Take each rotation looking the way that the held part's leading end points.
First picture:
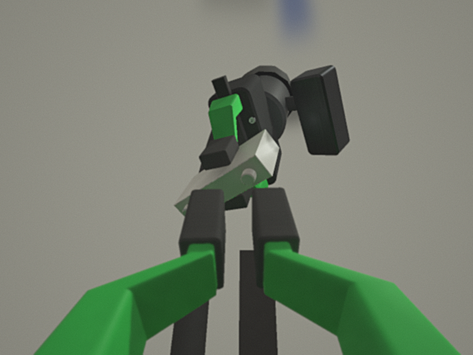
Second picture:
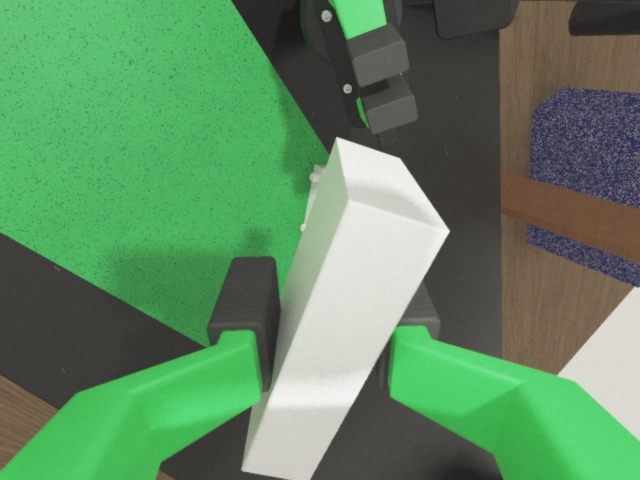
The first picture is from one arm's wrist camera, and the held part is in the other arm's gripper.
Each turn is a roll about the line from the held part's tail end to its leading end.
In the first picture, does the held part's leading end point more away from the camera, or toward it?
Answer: Toward
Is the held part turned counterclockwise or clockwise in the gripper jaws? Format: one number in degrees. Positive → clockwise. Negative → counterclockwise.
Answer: +19.9
